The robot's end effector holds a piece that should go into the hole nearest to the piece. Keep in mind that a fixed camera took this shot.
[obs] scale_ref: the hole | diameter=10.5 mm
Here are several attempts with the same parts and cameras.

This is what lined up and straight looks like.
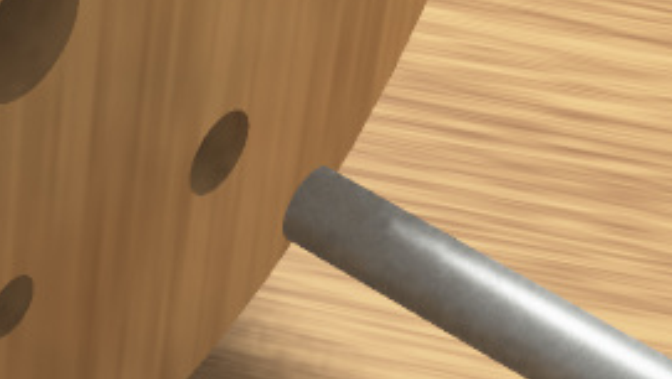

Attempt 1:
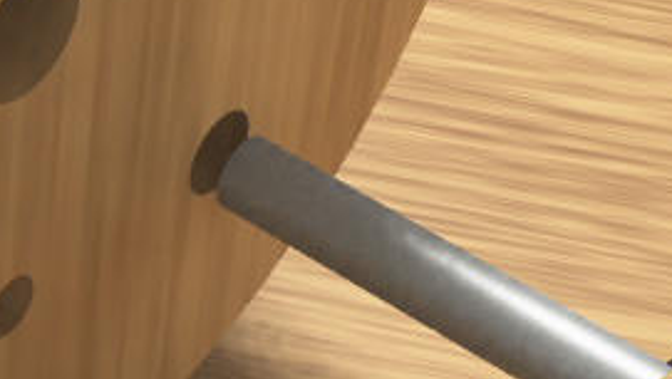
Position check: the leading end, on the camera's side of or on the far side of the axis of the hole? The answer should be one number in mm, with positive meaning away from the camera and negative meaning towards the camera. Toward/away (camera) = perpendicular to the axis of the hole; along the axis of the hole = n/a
3.6

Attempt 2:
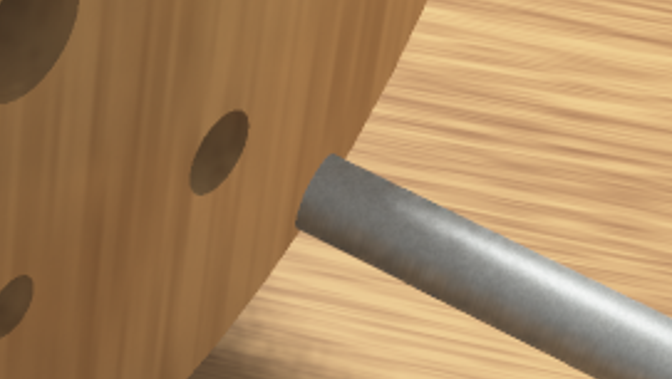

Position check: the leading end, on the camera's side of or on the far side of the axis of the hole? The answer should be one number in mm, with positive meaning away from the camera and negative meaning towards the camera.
-1.3

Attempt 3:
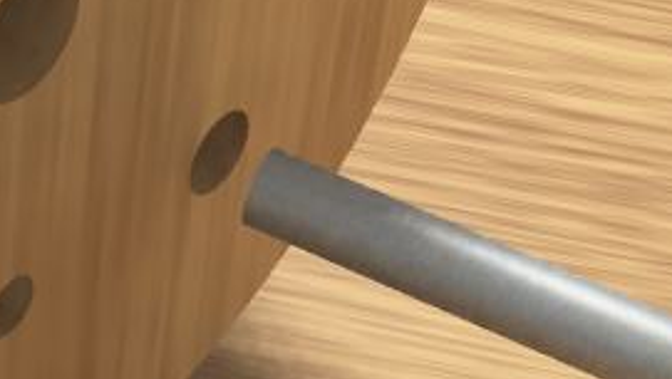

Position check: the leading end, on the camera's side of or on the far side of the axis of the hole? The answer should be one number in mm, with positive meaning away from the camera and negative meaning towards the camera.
-2.3
